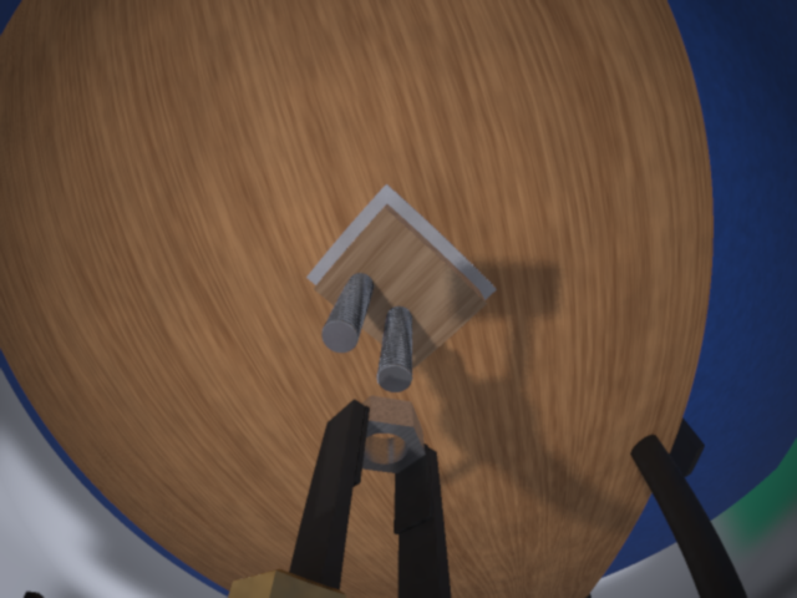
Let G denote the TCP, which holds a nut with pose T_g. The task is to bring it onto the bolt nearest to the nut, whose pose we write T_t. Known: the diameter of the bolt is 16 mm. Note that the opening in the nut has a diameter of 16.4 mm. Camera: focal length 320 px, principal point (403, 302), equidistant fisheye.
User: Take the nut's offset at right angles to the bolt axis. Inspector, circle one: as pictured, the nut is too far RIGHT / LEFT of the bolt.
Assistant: Left
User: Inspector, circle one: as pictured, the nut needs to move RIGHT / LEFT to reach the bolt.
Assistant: Right
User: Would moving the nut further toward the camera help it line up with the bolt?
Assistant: Yes
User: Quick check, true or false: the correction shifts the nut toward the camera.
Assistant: True
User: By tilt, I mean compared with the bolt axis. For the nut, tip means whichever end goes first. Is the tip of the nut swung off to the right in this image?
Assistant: No.
